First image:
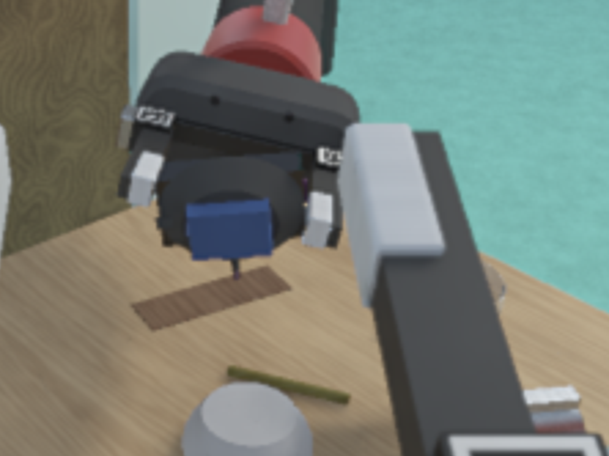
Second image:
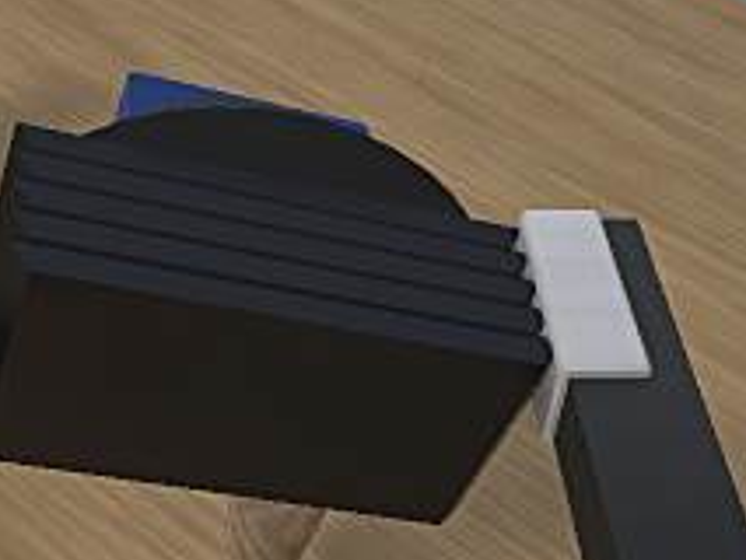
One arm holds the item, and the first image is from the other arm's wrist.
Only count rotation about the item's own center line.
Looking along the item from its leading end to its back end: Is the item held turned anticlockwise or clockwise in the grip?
Anticlockwise

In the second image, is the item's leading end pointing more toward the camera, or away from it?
Away

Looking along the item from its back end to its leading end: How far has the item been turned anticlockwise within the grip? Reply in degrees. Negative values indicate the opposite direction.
-18
